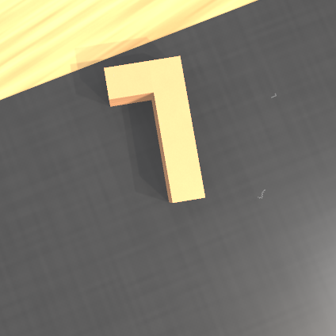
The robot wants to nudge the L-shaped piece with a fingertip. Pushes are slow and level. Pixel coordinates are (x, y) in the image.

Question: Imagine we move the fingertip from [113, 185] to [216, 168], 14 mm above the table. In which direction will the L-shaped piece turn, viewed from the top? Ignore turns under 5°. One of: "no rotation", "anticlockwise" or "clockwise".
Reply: anticlockwise
